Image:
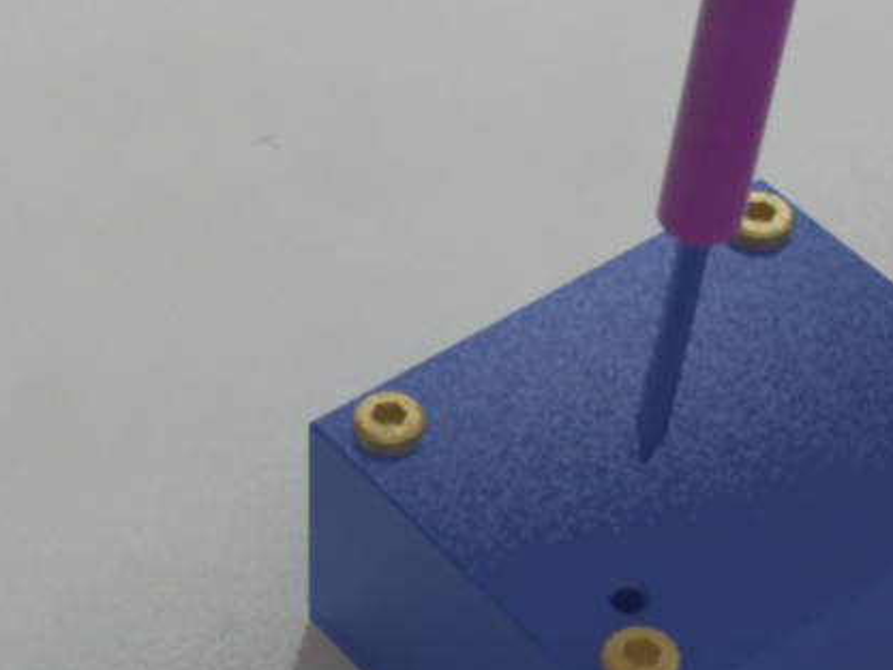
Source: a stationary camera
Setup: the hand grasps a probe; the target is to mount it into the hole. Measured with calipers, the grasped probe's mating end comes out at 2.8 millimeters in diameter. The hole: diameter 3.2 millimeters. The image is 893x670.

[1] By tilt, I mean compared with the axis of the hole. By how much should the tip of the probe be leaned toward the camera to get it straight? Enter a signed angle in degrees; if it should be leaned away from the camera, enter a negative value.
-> -2°

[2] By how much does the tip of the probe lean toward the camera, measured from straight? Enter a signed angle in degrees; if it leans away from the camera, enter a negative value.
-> 2°

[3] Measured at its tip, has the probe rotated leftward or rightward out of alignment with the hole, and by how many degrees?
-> Leftward, 5°

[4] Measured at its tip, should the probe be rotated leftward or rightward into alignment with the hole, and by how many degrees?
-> Rightward, 5°
